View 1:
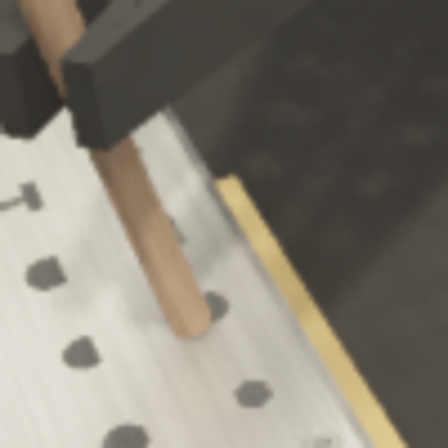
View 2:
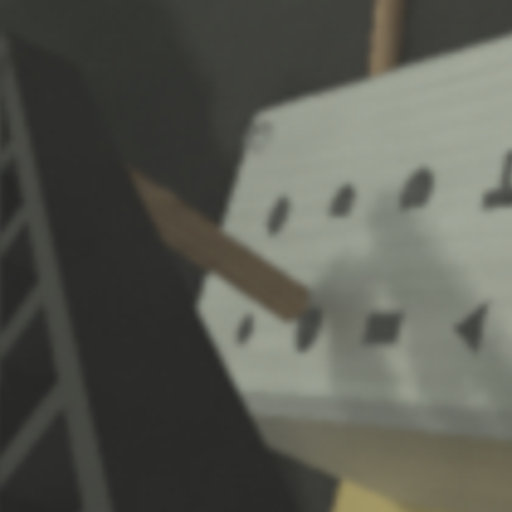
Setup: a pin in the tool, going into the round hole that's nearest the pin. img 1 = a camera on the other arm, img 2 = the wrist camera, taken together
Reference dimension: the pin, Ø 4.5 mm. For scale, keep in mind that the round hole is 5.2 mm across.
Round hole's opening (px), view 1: (205,308)
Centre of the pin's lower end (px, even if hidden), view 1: (192,324)
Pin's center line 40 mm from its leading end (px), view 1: (64,42)
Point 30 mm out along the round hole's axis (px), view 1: (162,80)
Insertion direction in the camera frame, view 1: [-0.01, 0.68, 0.73]
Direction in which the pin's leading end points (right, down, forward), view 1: [0.12, 0.59, 0.79]
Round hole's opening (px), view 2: (307,329)
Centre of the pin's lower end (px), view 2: (299,307)
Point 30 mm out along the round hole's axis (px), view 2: (55,212)
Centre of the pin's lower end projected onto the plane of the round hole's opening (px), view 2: (303,309)
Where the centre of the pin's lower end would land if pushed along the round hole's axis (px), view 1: (193,327)
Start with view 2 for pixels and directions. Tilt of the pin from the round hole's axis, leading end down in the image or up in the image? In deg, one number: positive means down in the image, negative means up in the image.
9
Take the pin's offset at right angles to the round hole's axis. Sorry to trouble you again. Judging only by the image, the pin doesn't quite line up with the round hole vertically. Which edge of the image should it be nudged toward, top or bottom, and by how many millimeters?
Bottom, 2 mm
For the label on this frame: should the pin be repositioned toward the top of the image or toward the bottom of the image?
Bottom
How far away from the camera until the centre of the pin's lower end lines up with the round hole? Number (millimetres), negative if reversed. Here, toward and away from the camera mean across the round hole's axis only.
-3
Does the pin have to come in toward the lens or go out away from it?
in
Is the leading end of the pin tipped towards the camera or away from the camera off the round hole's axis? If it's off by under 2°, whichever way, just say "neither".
Towards
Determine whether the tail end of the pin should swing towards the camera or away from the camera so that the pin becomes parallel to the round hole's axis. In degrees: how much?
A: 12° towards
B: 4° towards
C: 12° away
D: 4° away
B
